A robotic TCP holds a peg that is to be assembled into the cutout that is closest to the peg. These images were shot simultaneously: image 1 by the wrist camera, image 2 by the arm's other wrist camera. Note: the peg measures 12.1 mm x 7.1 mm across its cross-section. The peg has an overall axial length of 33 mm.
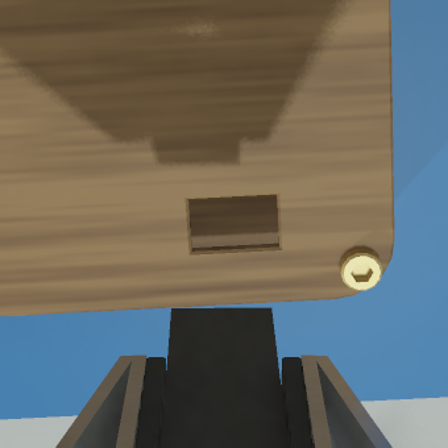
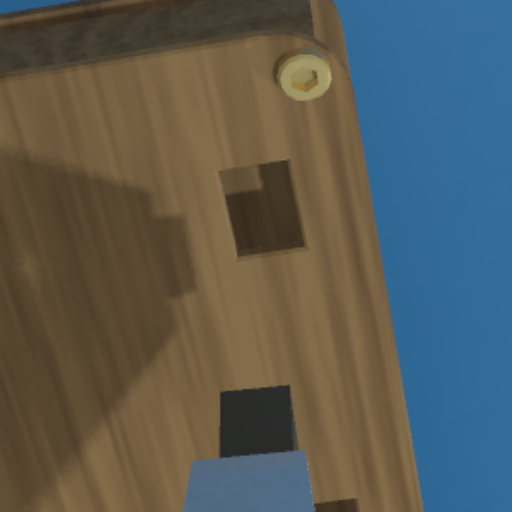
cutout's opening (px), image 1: (234, 224)
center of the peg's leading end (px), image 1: (221, 334)
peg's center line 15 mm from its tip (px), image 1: (223, 407)
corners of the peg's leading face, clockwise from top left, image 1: (171, 308), (271, 307), (271, 360), (172, 361)
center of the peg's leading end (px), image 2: (261, 432)
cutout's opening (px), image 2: (262, 211)
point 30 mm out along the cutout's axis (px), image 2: (269, 381)
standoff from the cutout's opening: 35 mm
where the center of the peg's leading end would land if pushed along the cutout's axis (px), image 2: (254, 224)
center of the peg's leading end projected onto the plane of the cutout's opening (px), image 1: (222, 216)
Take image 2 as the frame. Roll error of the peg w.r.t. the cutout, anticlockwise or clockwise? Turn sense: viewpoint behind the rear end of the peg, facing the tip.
clockwise
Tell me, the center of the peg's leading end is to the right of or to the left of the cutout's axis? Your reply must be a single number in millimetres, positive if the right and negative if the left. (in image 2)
-1
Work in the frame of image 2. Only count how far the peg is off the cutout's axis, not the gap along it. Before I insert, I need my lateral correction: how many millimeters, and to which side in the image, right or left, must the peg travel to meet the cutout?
1 mm, right
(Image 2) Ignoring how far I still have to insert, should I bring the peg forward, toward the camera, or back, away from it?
I should bring it forward.
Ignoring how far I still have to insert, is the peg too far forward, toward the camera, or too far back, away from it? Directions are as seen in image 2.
It's too far back.
